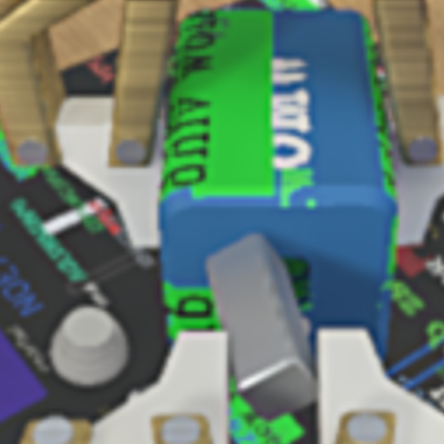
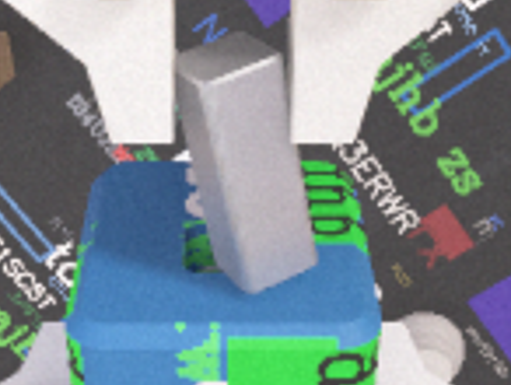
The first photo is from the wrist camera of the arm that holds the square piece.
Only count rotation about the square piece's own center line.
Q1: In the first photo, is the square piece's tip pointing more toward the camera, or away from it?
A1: away
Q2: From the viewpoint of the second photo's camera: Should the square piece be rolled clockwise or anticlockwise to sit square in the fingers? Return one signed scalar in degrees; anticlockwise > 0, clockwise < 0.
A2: -27
